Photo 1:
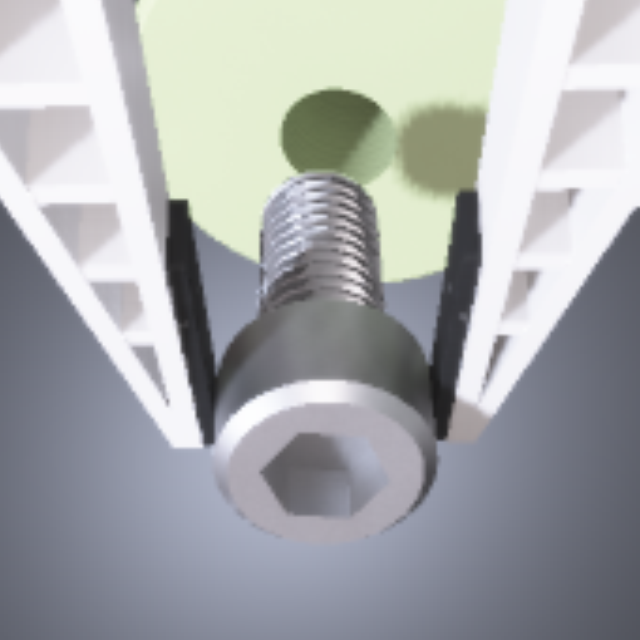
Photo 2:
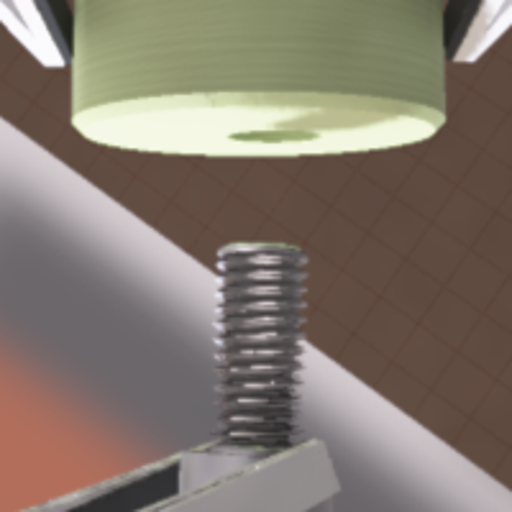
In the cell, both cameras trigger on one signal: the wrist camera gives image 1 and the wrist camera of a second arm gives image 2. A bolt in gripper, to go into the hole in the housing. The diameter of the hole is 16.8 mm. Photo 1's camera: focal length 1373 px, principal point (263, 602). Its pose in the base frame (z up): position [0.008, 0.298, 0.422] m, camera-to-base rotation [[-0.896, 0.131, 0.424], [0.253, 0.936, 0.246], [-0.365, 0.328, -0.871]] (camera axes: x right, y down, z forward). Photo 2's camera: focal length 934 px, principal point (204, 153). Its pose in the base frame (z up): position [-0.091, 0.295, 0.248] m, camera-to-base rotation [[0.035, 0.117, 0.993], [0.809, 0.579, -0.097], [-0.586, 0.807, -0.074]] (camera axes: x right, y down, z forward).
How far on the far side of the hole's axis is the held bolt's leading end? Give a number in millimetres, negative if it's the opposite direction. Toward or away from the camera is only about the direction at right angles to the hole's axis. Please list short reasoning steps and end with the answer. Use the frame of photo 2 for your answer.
Photo 2: leading end at (262, 251), hole at (274, 136)
Photo 1: leading end at (319, 220), hole at (338, 140)
Let g be the gap along the axis, d the offset away from photo 2's camera, and s the offset to the right in photo 2
s ≈ -2.1 mm
In photo 2 it looks 19.7 mm out along the axis: 0.99 g + 0.13 d = 19.7
In photo 1 it looks -0.5 mm across the axis (right is positive): -0.84 d + 0.55 s = -0.5
Solving: g = 20.0 mm, d = -0.8 mm
=> -0.8
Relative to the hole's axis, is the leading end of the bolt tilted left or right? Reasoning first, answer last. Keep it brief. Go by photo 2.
Leading end at (262, 251)
30 mm back along its center line: (257, 432)
If it were straight, that would be at (263, 429)
The difference has a component of 5.8 px left
At about 6.03 px/mm, that's 5.8 / 6.03 = 1.0 mm
Its back end leans asin(1.0 / 30) = 2° that way, so its leading end points right
=> Right
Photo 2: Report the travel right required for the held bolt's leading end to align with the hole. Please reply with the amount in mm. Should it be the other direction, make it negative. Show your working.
Leading end at (262, 251), hole at (274, 136)
Gap along the axis ≈ 20.0 mm
Pushed straight in, it lands at (262, 136)
Its miss has a component of 12.2 px left
Scale that way ≈ 5.71 px/mm
Offset = 12.2 / 5.71 = 2.1 mm
=> 2.1
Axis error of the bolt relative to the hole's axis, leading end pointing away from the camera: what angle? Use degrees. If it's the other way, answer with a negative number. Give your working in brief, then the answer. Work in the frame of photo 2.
If it were straight, the bolt would be seen about 89° from end-on
It's seen about 80° from end-on
Its back end leans 89 - 80 = 9° closer to the camera, so its leading end points farther from the camera
=> 9
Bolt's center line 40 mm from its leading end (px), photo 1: (324, 423)
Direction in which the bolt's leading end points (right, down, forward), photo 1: [0.01, -0.76, 0.65]
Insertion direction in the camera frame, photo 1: [0.15, -0.81, 0.56]
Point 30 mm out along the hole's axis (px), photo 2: (275, 309)
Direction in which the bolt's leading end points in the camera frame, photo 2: [0.05, -0.96, 0.28]
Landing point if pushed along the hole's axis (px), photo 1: (337, 126)
